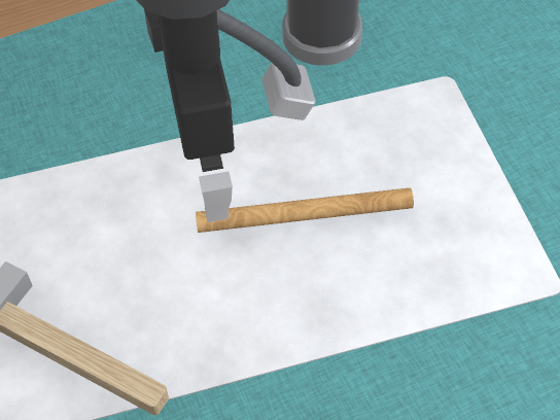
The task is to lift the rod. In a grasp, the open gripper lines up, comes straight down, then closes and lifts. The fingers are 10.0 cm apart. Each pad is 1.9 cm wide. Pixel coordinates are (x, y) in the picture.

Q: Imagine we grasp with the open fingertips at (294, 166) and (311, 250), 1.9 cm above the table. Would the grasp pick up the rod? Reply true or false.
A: false
